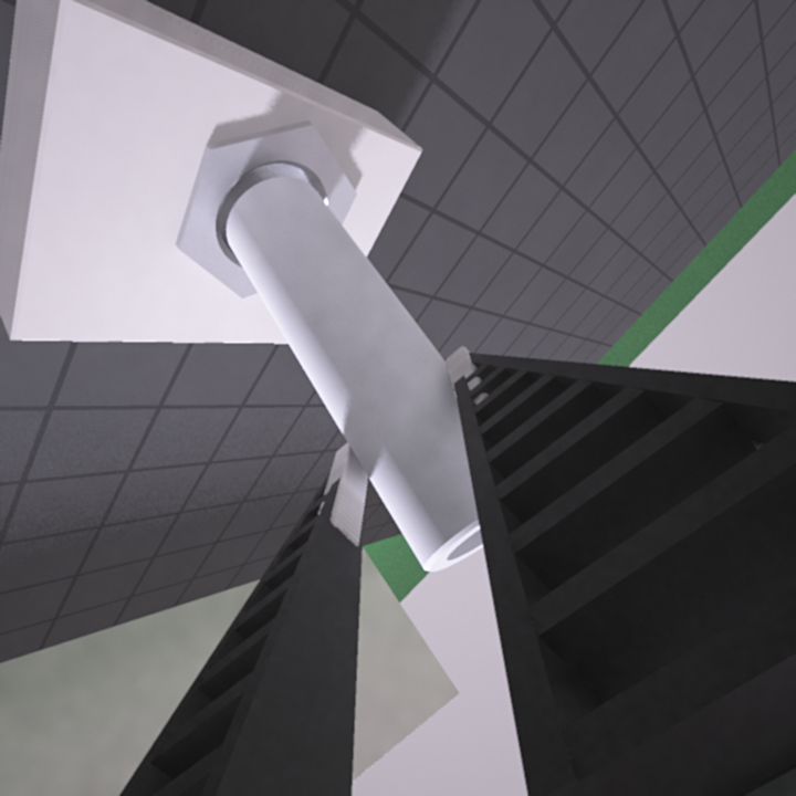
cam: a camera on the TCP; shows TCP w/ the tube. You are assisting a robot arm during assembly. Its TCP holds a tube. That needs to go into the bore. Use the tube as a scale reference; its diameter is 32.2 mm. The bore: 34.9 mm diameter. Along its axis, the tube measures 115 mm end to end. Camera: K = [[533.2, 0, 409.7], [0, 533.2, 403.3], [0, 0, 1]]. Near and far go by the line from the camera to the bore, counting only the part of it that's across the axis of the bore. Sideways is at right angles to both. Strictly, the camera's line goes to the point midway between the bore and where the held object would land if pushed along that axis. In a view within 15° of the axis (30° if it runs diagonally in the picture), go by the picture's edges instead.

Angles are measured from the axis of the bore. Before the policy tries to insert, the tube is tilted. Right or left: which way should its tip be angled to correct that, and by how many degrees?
Left, 4.8 degrees
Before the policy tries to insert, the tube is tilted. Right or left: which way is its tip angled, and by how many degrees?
Right, 4.8 degrees
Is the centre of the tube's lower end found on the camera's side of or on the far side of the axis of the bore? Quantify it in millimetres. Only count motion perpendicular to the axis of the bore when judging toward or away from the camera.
Camera's side, 2 mm
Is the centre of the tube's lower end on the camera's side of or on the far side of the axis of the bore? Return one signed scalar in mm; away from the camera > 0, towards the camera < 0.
-2
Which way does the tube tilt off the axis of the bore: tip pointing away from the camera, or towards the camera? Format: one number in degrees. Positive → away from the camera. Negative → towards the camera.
-1.3
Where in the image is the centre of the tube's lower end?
(276, 223)
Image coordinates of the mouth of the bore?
(274, 219)
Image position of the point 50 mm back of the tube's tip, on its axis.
(351, 334)
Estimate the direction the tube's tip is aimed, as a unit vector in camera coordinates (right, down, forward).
[-0.52, -0.75, 0.41]
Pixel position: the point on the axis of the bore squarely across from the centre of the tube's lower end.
(280, 226)
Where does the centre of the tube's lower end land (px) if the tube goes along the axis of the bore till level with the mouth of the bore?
(270, 216)
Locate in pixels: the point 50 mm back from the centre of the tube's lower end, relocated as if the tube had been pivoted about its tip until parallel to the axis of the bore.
(362, 323)
